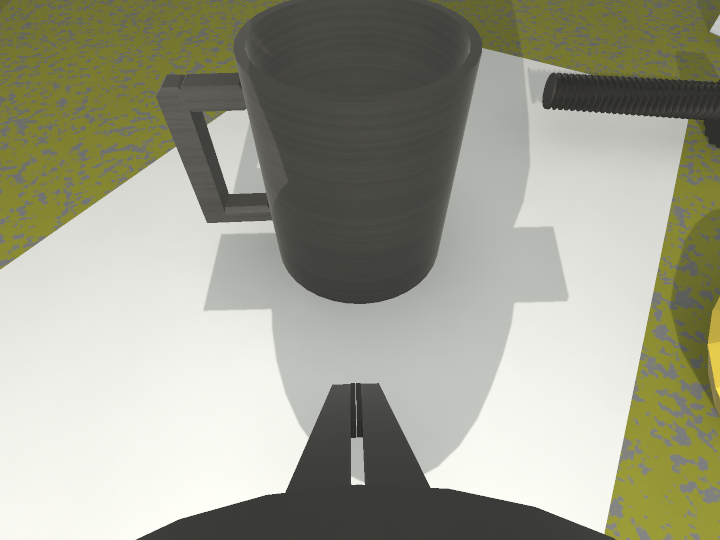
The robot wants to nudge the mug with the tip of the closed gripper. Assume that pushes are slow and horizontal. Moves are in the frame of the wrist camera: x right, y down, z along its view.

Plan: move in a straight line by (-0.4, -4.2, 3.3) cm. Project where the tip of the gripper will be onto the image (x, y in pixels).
(347, 267)

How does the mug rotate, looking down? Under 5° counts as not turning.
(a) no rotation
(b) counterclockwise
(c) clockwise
a
